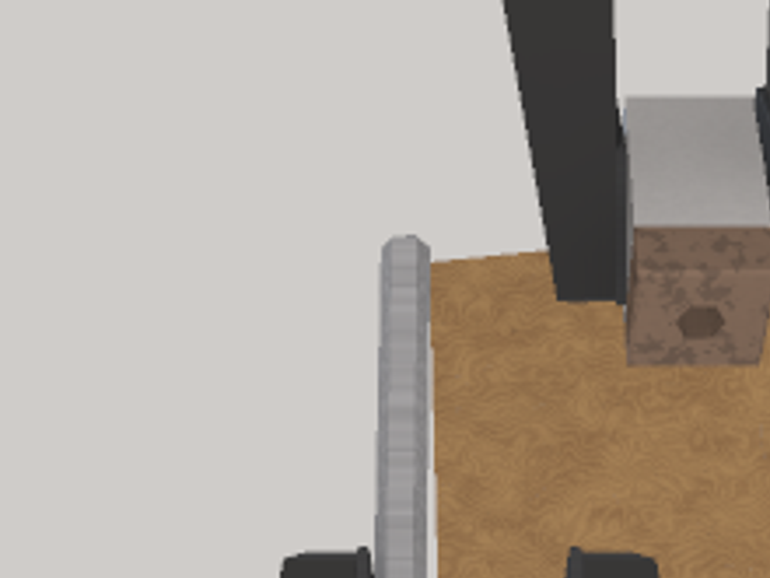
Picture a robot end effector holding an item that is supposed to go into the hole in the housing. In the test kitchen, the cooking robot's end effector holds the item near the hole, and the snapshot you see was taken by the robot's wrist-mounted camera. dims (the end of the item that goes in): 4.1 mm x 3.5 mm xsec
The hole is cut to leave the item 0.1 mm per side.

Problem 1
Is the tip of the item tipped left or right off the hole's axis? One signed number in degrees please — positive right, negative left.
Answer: +1

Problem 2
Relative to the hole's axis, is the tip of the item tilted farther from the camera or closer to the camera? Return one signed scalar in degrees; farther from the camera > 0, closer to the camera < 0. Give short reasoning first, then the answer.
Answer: Tip at (405,245)
20 mm back along its center line: (402,472)
If it were straight, that would be at (397,424)
The difference has a component of 58.4 px farther from the camera
At about 9.03 px/mm, that's 58.4 / 9.03 = 6.5 mm
Its rear end leans asin(6.5 / 20) = 19° that way, so its tip points closer to the camera
Final answer: -19

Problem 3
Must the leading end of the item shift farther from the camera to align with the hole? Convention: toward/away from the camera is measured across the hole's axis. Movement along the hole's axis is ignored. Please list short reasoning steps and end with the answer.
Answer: Tip at (405,245), hole at (700,322)
Gap along the axis ≈ 2.3 mm
Pushed straight in, it lands at (406,226)
Its miss has a component of 112.7 px closer to the camera
Scale that way ≈ 9.08 px/mm
Offset = 112.7 / 9.08 = 12.4 mm
Final answer: Yes
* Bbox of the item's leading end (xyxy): [382, 233, 429, 256]
